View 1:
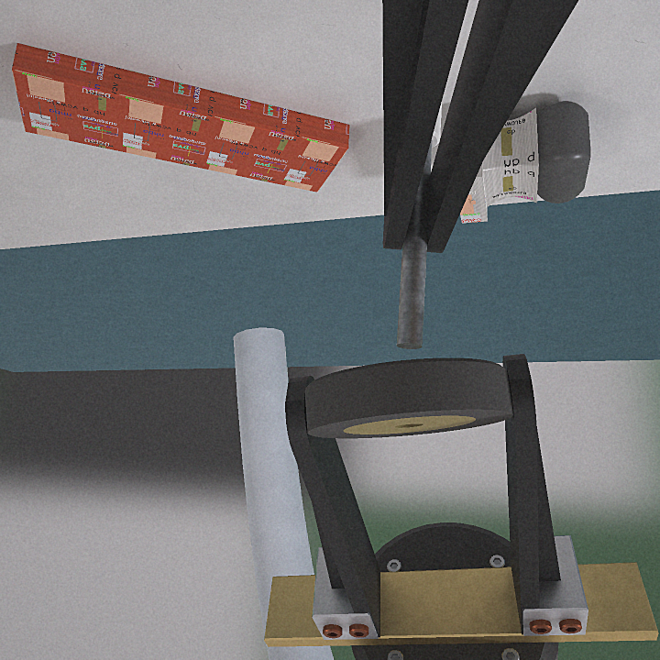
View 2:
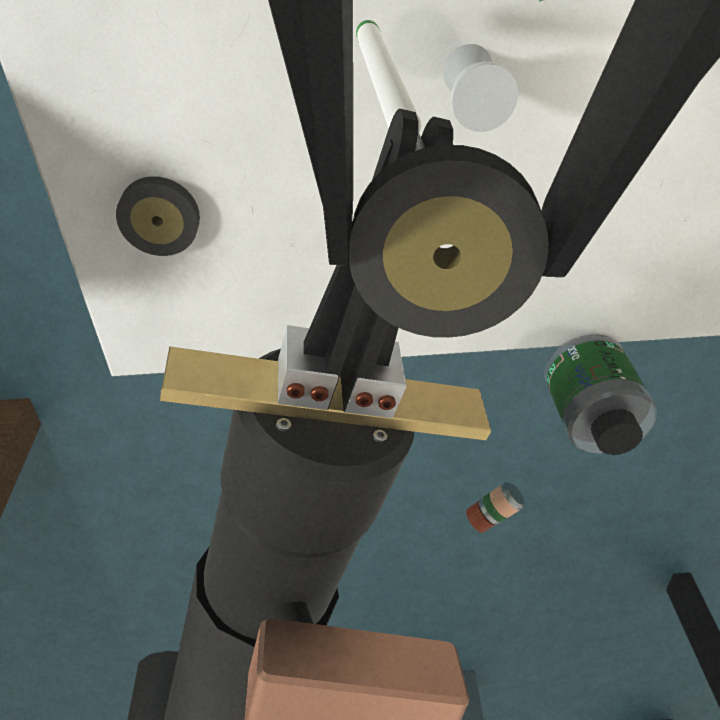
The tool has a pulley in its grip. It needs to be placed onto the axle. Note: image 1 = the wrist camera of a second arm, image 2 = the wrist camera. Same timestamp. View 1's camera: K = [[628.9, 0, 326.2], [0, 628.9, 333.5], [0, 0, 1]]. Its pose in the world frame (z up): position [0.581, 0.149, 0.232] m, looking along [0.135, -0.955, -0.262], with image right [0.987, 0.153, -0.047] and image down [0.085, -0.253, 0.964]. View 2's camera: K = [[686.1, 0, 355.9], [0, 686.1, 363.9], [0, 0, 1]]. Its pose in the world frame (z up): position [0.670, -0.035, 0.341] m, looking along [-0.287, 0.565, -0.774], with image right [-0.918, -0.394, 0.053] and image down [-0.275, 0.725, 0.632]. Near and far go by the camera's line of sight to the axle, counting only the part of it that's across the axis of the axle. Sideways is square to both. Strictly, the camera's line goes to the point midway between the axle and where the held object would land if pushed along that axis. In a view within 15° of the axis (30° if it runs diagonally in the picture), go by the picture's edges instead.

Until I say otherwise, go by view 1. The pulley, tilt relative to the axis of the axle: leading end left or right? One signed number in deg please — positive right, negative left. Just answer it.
-9

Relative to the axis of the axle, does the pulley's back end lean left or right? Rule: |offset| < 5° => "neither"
Right

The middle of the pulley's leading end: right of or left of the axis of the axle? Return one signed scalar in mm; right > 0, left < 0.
-0.7

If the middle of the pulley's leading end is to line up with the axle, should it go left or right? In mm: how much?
0.7 mm right

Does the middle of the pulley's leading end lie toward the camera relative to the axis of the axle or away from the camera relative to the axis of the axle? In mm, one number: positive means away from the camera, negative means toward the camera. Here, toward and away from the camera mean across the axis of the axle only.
-2.8
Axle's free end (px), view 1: [409, 346]
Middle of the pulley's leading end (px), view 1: [404, 380]
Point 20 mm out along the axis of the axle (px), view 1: [404, 438]
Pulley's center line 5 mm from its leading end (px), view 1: [406, 403]
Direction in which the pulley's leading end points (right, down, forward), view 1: [-0.07, -0.96, 0.26]
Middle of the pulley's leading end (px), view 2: [445, 236]
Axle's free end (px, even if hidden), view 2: [438, 207]
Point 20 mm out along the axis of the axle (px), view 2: [455, 251]
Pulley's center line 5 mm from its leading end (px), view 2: [446, 246]
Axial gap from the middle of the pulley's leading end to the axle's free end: 8.2 mm
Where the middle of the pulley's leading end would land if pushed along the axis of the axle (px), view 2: [438, 218]
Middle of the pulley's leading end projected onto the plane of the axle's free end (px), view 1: [406, 342]

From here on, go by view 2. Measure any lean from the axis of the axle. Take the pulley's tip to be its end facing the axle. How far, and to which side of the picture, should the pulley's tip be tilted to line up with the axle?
7° to the left

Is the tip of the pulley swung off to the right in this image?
Yes.

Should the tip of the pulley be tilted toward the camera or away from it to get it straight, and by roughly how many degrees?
Toward the camera, 5°
